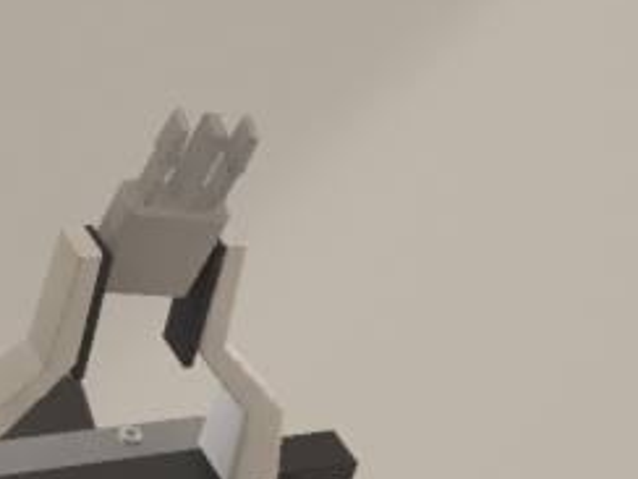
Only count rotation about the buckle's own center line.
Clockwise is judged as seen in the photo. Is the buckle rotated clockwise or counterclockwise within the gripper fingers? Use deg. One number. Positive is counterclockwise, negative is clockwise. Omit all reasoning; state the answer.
-8
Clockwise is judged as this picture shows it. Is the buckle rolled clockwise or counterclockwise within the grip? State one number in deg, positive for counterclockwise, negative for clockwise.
-8
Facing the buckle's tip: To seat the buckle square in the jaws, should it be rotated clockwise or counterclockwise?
counterclockwise
